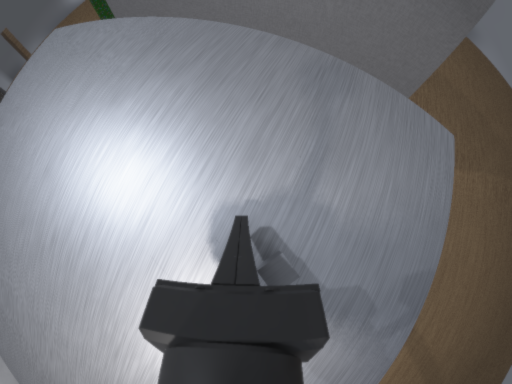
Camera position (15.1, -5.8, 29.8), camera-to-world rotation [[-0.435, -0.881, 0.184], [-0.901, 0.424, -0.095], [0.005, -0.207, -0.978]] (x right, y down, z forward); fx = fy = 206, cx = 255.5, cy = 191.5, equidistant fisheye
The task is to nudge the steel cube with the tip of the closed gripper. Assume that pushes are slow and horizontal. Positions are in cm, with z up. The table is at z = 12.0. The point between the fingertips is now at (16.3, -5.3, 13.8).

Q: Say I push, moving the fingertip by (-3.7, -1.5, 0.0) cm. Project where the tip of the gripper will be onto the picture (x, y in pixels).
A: (280, 257)

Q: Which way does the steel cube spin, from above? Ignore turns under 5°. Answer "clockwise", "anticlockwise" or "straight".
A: clockwise

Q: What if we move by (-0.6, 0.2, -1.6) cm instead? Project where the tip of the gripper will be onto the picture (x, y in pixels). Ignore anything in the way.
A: (244, 232)

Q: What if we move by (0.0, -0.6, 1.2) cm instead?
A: (248, 219)

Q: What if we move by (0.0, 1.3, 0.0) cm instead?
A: (226, 230)

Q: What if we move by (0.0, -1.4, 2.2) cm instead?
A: (258, 212)

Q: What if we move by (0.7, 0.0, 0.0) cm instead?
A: (238, 215)
